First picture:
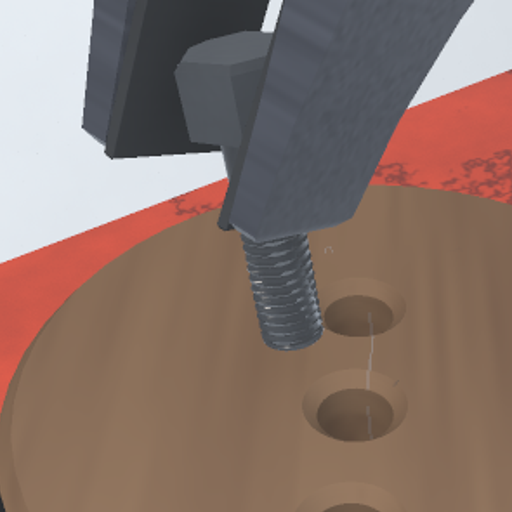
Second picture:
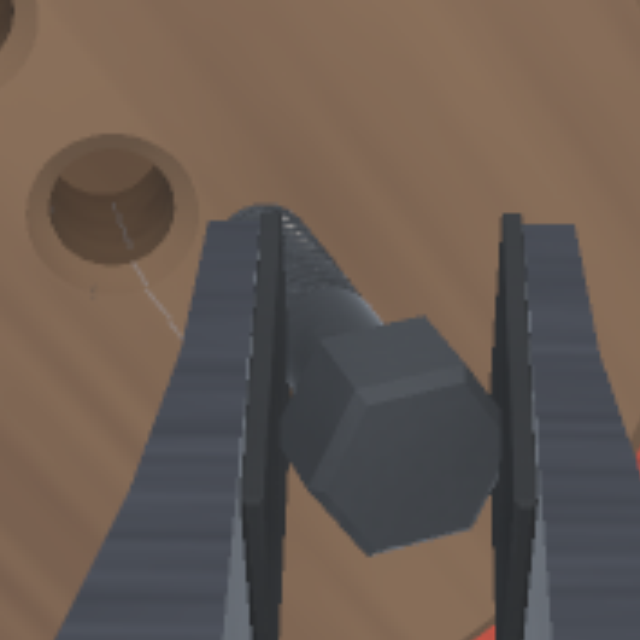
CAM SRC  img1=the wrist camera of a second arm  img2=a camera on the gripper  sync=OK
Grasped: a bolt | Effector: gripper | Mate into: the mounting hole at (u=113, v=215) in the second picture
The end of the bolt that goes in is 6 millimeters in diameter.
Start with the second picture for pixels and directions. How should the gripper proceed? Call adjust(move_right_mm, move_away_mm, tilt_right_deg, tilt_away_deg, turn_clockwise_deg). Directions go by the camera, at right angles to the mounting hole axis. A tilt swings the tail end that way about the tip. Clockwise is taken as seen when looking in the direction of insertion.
adjust(-7.7, -2.5, -10, -5, 0)
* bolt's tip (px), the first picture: (293, 335)
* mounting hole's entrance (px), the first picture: (355, 404)
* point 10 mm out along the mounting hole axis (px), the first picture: (354, 318)
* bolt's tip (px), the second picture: (258, 248)
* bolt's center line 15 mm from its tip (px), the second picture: (346, 368)
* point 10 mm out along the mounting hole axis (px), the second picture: (122, 281)
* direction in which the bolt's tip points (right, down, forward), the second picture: [-0.36, -0.47, 0.81]
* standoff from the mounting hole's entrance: 0.35 cm
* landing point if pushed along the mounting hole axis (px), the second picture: (251, 226)
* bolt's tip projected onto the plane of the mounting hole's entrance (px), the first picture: (295, 364)
